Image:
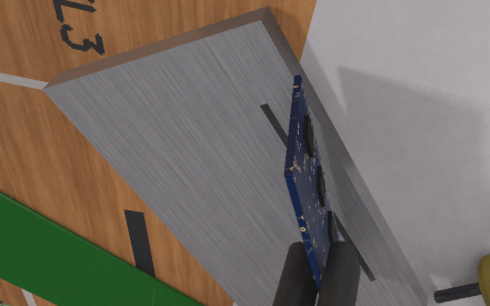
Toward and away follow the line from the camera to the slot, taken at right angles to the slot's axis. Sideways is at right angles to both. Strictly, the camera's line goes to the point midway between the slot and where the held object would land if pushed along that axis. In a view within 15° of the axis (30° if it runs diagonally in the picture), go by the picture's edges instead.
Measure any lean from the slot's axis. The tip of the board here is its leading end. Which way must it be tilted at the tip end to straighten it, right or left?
right

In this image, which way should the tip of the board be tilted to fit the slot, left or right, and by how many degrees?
Right, 7 degrees

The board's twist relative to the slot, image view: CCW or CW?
CW

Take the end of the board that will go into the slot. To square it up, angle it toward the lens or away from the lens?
Toward the lens

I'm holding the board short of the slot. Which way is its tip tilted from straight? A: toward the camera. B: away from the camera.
B

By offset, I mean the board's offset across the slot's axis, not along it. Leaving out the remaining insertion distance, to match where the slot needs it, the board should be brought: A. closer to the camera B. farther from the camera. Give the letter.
B
